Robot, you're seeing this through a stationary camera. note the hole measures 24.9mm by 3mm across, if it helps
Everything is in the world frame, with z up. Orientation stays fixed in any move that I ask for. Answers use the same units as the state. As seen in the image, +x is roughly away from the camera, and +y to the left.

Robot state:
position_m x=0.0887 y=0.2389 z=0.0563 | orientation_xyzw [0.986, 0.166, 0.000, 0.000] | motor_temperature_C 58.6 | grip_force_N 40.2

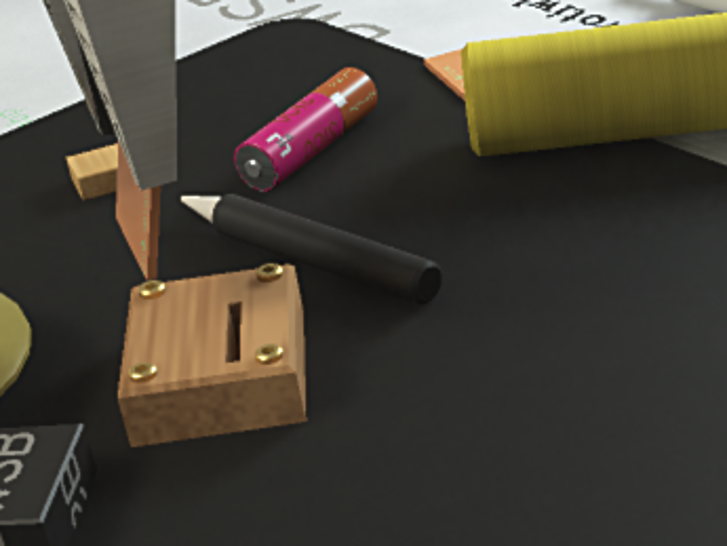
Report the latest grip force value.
40.2 N

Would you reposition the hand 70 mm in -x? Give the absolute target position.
x=0.0187 y=0.2389 z=0.0563

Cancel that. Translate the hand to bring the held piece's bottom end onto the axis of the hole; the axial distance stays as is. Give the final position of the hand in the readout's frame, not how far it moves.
x=0.0770 y=0.2204 z=0.0563
